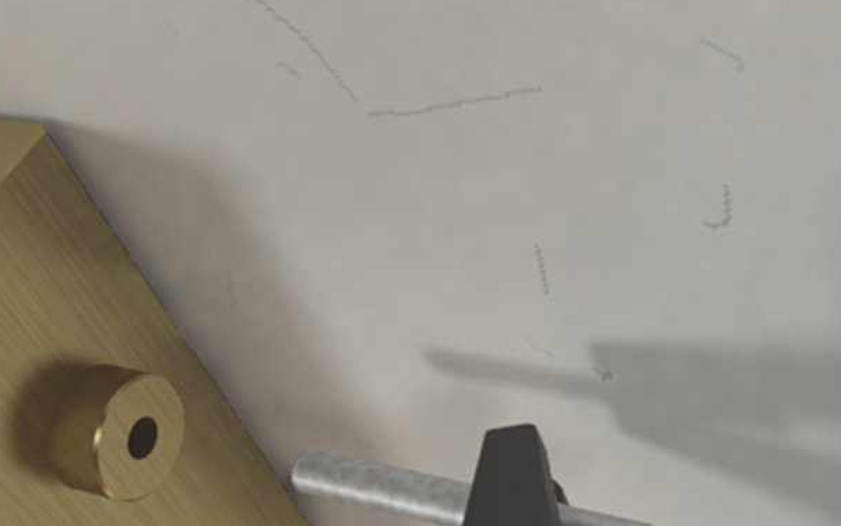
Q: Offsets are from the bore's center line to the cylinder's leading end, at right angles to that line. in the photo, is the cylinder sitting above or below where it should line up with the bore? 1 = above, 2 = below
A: 1
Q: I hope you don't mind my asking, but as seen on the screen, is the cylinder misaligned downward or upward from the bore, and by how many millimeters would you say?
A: Upward, 0.8 mm
